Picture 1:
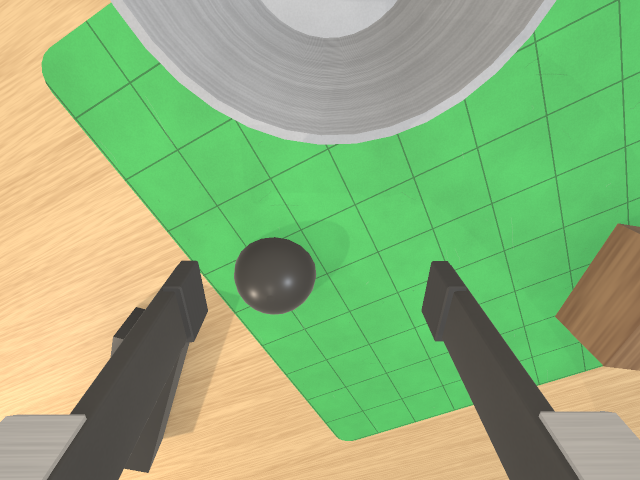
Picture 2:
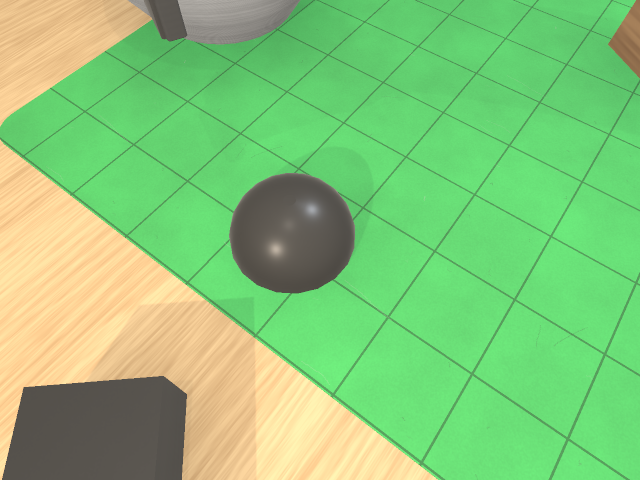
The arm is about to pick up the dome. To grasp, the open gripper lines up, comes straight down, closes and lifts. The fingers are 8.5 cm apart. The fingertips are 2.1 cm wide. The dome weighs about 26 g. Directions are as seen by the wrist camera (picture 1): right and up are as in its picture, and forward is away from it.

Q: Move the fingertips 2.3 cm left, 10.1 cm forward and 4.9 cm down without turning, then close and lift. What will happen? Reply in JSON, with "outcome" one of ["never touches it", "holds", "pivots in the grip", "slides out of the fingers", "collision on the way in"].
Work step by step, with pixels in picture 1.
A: Open fingertips: (224, 335) and (345, 335)
Their height above the table: 1.4 cm
Way in: clear.
Between the pads: nothing. They close 0.9 cm to the side of it.
Answer: {"outcome": "never touches it"}

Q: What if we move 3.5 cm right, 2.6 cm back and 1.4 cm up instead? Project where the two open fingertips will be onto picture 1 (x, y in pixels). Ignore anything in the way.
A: (287, 253) and (570, 254)

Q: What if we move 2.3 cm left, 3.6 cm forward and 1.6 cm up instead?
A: (184, 244) and (355, 244)

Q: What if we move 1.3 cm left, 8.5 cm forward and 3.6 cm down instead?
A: (232, 322) and (362, 322)

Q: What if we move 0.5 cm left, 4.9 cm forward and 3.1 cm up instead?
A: (227, 215) and (385, 215)

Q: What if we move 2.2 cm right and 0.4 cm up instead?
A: (261, 276) and (482, 276)

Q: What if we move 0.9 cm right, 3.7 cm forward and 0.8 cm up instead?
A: (249, 260) and (419, 260)

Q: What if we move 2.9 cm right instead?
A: (280, 287) and (501, 287)

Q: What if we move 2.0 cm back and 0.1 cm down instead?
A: (180, 299) and (446, 299)
